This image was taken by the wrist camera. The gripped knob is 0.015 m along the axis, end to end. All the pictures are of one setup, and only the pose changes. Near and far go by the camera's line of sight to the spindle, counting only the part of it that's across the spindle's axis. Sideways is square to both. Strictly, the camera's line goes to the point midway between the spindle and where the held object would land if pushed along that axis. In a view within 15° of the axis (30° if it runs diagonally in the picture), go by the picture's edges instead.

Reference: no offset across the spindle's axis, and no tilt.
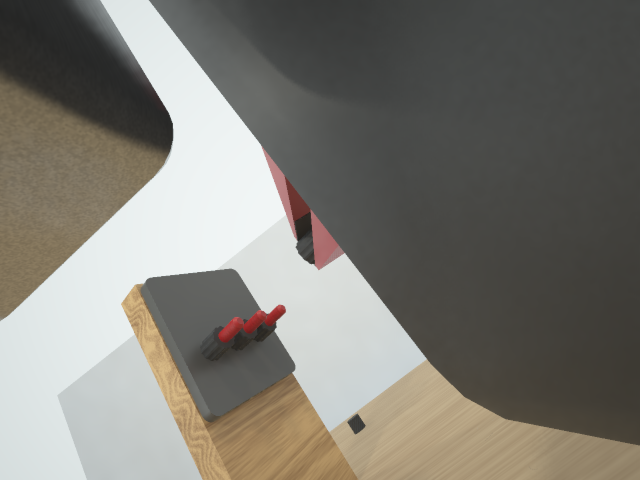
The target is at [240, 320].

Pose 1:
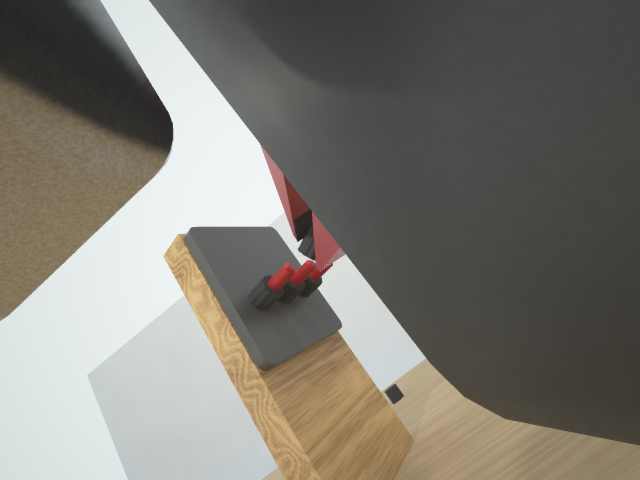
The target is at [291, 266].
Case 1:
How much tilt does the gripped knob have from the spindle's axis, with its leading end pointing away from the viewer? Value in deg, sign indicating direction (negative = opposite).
-19
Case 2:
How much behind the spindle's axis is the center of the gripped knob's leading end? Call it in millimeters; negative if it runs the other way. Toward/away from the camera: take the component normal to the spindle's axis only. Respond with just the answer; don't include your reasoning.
-7.2
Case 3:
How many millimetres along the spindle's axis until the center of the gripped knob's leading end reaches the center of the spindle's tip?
16.8 mm

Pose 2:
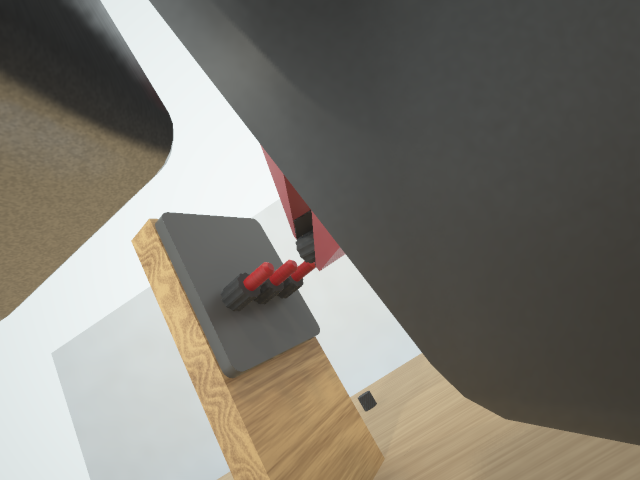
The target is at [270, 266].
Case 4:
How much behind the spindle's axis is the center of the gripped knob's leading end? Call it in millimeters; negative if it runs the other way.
11.6
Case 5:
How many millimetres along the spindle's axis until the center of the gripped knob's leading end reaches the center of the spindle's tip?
14.8 mm

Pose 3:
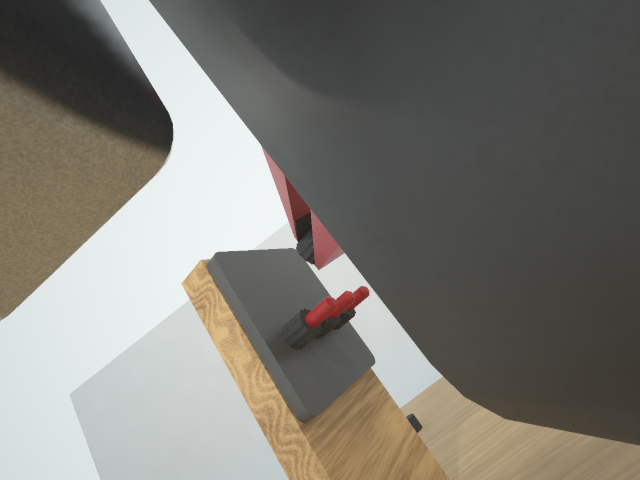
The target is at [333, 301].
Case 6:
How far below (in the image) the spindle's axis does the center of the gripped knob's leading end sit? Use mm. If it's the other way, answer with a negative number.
-26.0
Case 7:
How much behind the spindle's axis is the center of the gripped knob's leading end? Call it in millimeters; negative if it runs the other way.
9.3
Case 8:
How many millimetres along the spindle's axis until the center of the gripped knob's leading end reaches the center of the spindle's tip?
2.3 mm

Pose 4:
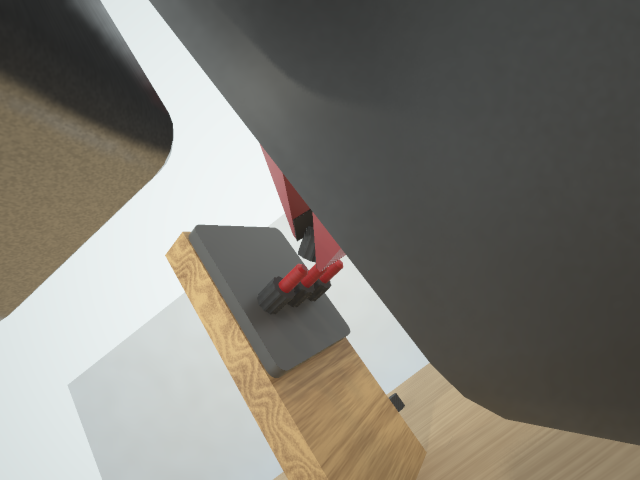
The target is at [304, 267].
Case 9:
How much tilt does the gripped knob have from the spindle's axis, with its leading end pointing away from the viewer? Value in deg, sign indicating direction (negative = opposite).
-10
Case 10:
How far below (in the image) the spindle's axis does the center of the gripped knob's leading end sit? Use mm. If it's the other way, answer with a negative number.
-1.0
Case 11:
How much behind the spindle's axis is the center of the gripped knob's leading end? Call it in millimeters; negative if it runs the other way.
-1.2
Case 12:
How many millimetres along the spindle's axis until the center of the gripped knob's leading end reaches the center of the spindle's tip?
7.4 mm

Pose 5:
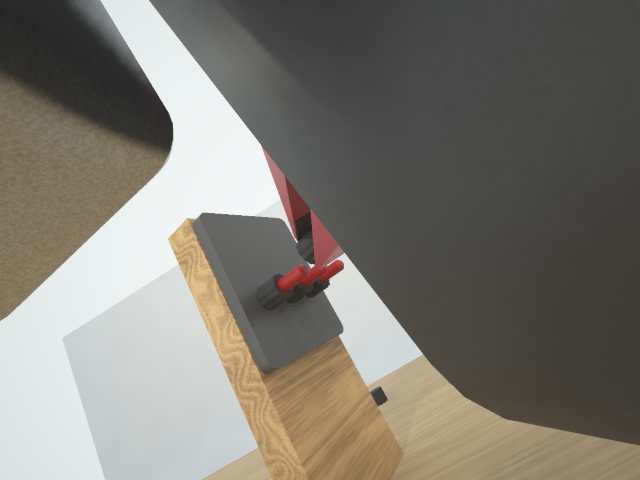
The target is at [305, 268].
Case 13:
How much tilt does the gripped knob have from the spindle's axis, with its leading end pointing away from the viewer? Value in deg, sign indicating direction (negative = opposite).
-2
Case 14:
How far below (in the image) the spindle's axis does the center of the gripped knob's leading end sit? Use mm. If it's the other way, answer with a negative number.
-5.9
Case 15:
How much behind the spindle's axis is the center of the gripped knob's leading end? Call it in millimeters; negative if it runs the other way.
-0.1
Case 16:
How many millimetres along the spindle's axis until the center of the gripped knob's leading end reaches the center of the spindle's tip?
6.2 mm
